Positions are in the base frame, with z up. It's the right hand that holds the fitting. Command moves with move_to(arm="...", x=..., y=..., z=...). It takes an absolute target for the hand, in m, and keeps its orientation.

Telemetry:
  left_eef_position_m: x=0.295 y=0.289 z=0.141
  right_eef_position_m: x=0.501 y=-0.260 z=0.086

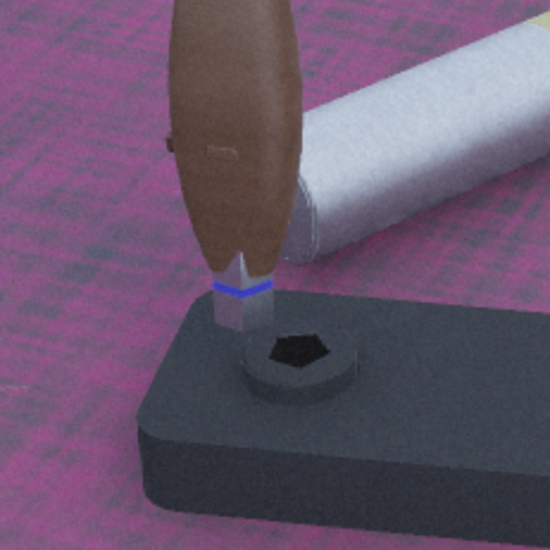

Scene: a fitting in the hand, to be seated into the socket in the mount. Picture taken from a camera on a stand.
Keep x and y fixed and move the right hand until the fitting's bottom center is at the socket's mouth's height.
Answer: move_to(arm="right", x=0.501, y=-0.260, z=0.081)
